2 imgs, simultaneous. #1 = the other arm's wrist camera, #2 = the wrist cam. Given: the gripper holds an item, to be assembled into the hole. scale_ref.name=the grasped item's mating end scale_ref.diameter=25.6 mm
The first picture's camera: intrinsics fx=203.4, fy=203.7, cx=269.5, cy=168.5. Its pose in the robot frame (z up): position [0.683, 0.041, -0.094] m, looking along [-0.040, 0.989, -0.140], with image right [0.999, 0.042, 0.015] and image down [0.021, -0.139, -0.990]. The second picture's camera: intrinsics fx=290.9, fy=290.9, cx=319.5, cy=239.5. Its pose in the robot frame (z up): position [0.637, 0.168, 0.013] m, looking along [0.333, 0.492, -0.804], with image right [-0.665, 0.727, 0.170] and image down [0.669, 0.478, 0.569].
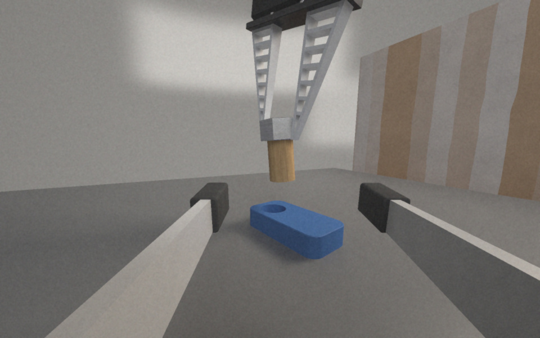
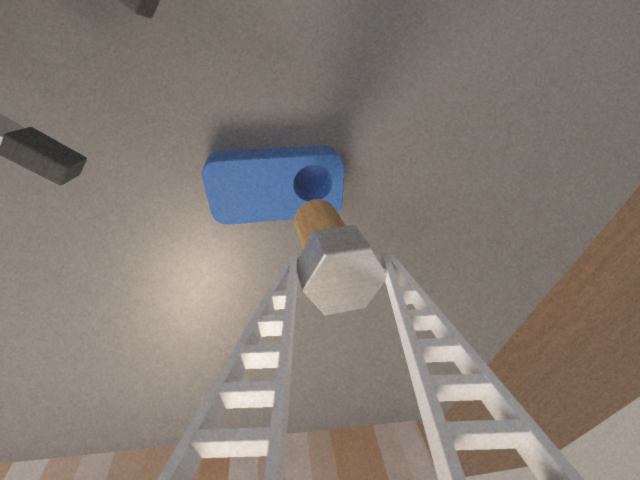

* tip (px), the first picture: (282, 179)
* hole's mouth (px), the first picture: (273, 208)
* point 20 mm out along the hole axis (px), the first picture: (273, 189)
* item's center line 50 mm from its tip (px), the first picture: (279, 129)
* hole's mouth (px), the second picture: (313, 184)
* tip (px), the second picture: (315, 219)
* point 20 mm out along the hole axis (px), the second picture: (318, 197)
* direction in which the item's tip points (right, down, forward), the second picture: [-0.23, -0.51, 0.83]
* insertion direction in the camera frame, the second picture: [-0.17, -0.57, 0.80]
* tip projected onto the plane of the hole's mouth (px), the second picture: (309, 197)
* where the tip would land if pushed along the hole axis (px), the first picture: (281, 207)
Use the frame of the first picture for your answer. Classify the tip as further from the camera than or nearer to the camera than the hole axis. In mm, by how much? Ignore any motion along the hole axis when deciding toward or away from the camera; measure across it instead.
further, 4.3 mm
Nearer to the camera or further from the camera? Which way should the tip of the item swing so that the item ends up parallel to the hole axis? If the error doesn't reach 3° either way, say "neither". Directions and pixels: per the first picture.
neither
